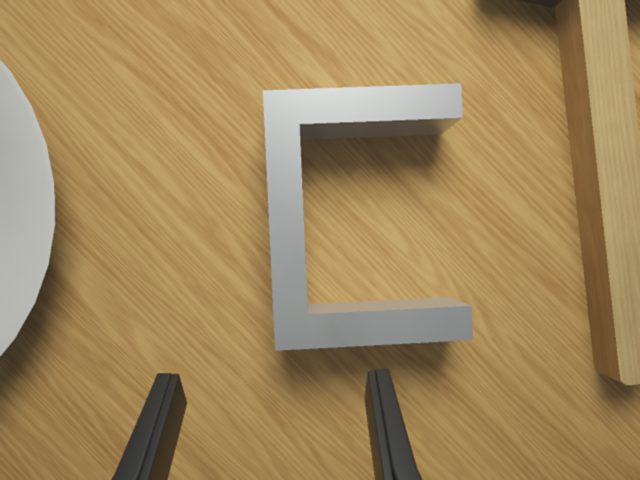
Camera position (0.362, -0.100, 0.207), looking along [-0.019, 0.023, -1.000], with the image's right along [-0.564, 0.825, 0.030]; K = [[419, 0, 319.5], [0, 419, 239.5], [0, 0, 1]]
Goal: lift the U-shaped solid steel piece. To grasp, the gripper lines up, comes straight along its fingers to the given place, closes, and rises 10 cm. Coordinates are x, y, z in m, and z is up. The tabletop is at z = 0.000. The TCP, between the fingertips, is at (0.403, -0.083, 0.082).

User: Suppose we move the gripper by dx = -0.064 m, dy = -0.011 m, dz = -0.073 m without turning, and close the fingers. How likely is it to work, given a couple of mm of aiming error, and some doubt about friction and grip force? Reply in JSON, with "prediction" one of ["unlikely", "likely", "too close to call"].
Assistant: {"prediction": "unlikely"}

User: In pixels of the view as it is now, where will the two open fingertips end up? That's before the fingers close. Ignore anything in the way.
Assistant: (287, 209) and (400, 208)

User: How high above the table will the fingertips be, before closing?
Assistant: 0.009 m

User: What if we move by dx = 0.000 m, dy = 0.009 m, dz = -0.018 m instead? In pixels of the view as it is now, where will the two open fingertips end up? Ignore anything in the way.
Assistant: (220, 382) and (378, 379)

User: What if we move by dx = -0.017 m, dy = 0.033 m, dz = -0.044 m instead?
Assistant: (307, 359) and (439, 356)
